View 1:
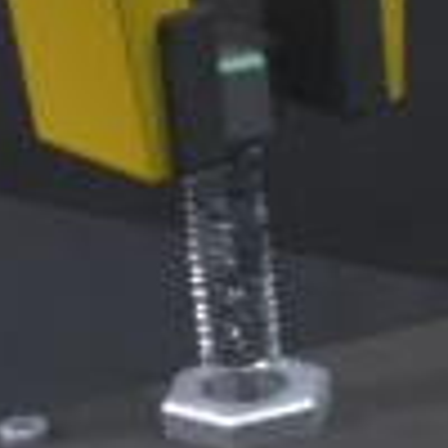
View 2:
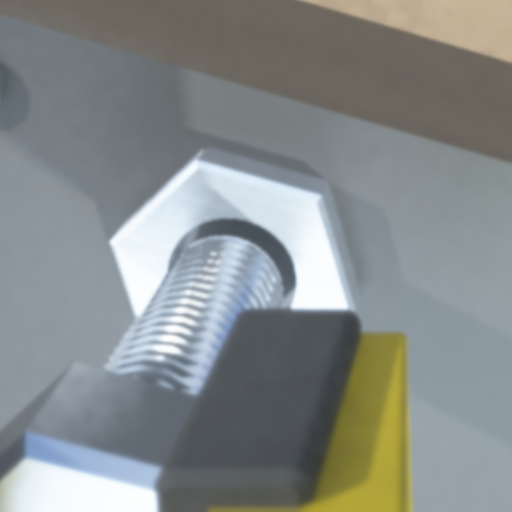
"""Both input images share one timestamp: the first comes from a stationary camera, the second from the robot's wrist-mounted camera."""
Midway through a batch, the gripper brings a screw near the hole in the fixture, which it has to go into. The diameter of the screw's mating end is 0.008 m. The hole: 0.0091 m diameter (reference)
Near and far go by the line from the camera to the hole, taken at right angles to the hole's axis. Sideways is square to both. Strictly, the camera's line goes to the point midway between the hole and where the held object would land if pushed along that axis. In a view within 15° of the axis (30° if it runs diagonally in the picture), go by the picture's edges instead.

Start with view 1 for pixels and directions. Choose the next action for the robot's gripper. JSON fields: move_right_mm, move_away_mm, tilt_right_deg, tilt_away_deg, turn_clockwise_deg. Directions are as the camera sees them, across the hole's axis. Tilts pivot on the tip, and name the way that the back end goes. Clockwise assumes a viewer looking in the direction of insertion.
{"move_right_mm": 0.1, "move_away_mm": -0.5, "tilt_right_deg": 0, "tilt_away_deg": 0, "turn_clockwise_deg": 0}
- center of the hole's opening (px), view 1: (245, 385)
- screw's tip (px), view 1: (241, 359)
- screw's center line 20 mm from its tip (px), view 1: (221, 172)
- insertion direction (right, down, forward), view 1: [0.06, 0.92, 0.38]
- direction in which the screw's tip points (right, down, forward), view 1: [0.06, 0.92, 0.38]
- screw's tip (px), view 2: (226, 288)
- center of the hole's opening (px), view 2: (232, 279)
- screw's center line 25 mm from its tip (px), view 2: (120, 483)
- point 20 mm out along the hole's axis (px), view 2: (156, 418)
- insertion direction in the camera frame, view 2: [0.00, -0.28, 0.96]
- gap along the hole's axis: 2.6 mm
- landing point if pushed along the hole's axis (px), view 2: (234, 272)
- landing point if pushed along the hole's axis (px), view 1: (244, 384)
